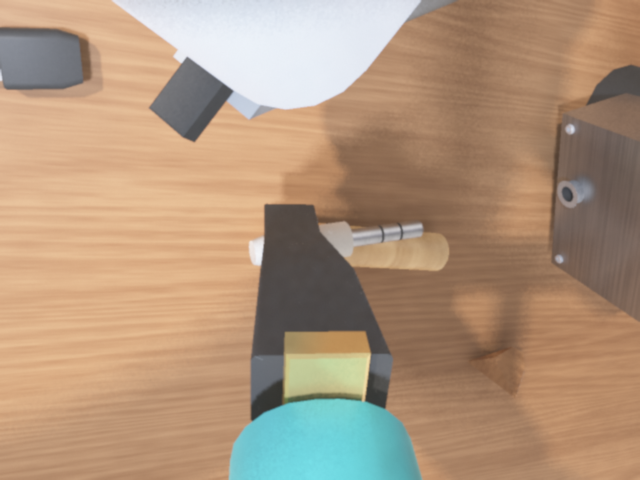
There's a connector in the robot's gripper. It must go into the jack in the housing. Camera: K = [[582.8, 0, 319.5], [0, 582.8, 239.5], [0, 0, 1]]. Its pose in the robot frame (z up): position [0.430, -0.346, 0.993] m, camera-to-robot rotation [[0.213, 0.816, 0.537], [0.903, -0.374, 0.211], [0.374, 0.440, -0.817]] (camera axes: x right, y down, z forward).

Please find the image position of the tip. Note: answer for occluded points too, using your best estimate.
[420, 228]
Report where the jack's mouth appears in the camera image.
[567, 194]
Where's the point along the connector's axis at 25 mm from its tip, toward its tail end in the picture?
[359, 237]
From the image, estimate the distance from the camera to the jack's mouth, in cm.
27.7 cm
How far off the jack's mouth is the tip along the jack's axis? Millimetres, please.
80 mm
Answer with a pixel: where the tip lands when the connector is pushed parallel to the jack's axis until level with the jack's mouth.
[594, 167]
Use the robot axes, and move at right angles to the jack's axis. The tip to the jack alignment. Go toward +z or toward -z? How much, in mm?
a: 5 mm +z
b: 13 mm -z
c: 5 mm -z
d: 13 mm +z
b
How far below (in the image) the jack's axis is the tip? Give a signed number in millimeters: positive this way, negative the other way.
-7
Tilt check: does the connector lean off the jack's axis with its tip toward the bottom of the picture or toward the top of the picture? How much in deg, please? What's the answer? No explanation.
9 deg down
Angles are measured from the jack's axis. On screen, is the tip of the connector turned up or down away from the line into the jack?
down
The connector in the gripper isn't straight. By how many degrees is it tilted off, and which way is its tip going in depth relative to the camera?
7°, tip away from the camera
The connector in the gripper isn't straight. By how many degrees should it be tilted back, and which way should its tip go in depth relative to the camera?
7°, tip toward the camera
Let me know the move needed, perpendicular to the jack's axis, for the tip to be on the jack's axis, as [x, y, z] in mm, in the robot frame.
[17.8, -1.4, -13.1]
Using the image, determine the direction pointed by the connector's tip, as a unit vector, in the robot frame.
[0.28, 0.96, 0.00]
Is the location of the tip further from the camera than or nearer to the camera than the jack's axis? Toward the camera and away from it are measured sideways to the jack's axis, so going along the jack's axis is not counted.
Nearer
